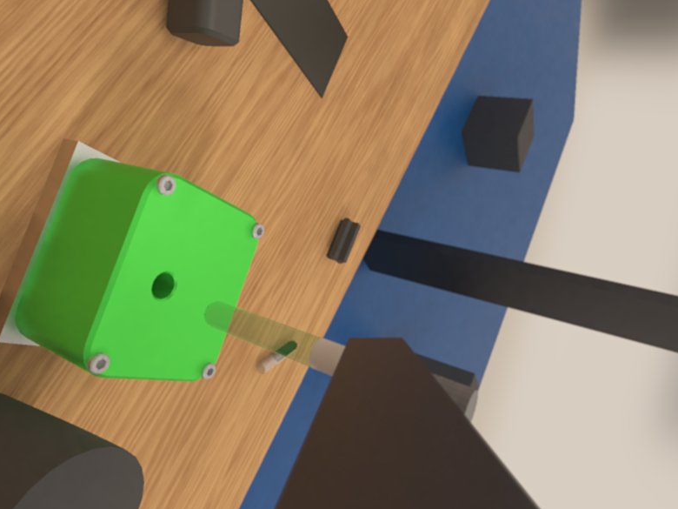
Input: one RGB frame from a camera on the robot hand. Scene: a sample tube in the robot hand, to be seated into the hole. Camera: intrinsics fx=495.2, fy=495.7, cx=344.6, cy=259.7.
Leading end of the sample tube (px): (208, 311)
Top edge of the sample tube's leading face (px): (211, 305)
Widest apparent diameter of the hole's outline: 28 px
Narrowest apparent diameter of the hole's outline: 21 px
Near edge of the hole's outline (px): (154, 282)
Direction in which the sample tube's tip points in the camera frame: [-0.85, -0.22, 0.48]
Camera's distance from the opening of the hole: 18.6 cm
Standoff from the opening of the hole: 28.4 mm
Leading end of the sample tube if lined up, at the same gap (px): (223, 308)
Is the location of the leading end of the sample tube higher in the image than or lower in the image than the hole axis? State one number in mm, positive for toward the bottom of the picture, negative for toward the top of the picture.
2.5
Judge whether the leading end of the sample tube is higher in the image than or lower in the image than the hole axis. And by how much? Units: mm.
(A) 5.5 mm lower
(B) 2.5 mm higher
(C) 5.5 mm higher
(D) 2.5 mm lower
D
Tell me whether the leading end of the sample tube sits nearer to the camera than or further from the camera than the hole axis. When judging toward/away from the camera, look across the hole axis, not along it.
Nearer
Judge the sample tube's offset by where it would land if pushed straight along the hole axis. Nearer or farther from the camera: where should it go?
farther
